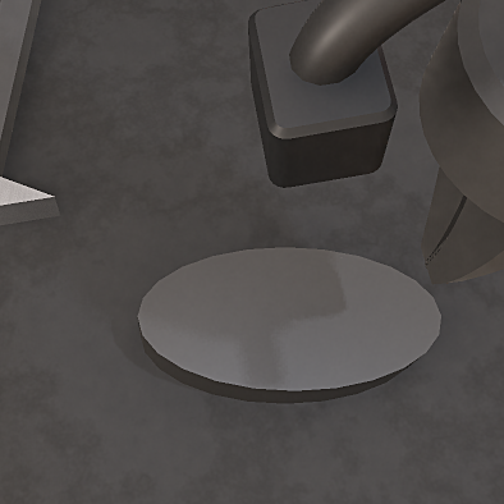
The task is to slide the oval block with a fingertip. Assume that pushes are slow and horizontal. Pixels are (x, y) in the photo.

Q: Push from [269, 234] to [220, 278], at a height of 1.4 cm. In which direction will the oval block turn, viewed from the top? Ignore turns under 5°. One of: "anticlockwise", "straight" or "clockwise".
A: anticlockwise
